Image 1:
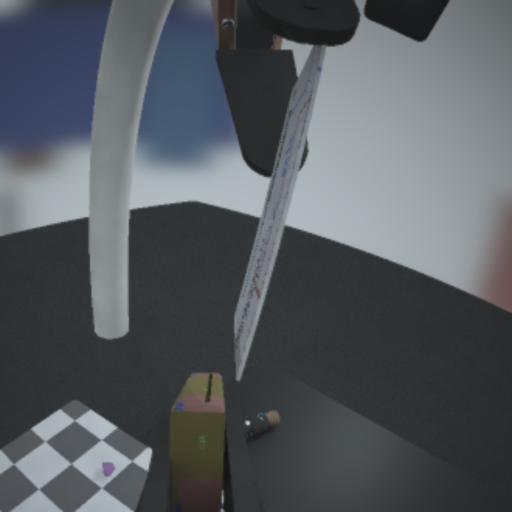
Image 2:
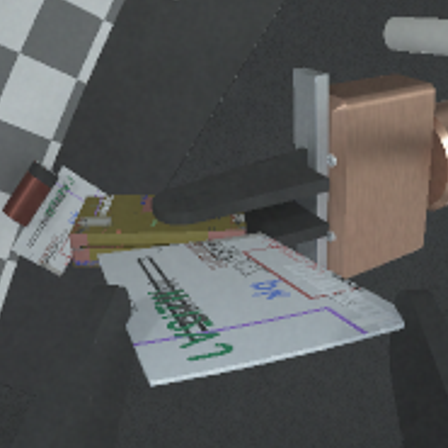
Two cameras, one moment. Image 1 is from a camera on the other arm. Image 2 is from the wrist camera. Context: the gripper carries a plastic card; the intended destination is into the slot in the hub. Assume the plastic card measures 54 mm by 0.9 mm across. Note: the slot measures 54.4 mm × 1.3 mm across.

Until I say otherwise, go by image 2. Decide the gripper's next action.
Swing the plastic card's back end 14° left and 16° away from the camera, pivoting on its tip. Move the plastic card 8.5 mm left and 9.1 mm away from the camera. Then slide it straight in.
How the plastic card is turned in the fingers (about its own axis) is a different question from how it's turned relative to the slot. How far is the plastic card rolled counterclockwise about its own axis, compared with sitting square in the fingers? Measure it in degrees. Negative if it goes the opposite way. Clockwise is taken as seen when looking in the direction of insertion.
+4
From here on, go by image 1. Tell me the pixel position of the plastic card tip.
(236, 342)
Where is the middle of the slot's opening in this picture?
(209, 385)
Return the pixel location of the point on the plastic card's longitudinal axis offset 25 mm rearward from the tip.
(259, 258)
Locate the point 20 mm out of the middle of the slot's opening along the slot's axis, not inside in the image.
(211, 322)
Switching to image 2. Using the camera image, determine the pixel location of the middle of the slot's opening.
(155, 245)
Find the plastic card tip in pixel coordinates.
(181, 244)
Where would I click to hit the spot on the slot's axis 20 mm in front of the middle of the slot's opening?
(151, 275)
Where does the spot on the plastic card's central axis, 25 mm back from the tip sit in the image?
(203, 265)
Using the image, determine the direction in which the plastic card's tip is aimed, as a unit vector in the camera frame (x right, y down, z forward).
[-0.35, -0.10, 0.93]
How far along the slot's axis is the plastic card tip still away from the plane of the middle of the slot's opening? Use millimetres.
14.4 mm
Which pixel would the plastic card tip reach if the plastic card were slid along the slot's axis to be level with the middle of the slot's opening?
(182, 225)
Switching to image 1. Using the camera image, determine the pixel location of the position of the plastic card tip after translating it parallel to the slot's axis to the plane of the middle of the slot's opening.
(234, 390)
